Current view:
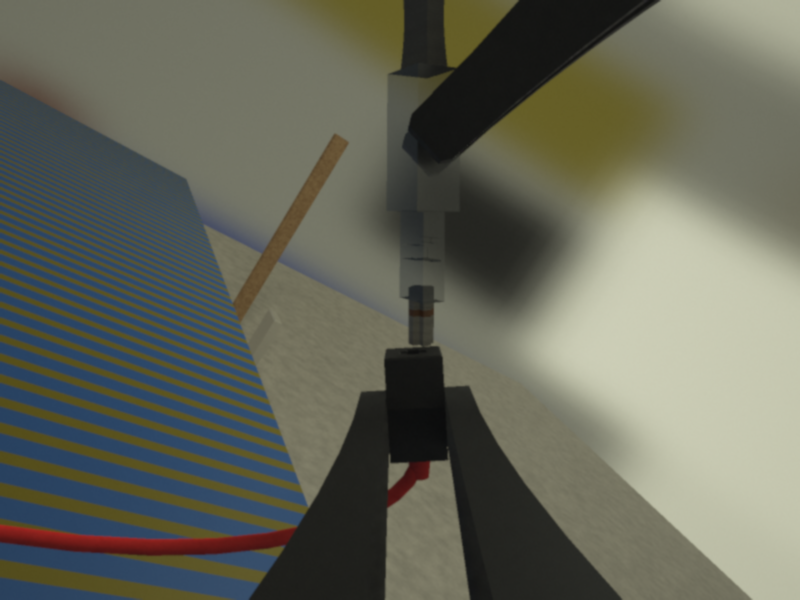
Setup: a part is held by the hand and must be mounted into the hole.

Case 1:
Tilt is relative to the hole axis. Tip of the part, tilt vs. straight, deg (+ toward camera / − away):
-3°
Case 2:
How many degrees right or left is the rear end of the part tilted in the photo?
4° right.
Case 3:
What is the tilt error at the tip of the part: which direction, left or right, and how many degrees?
Left, 4°
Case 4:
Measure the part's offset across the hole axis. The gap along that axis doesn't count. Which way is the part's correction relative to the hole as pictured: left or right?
Left
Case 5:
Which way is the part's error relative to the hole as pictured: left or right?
Right
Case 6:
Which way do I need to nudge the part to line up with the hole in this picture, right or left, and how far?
Left, 2 mm
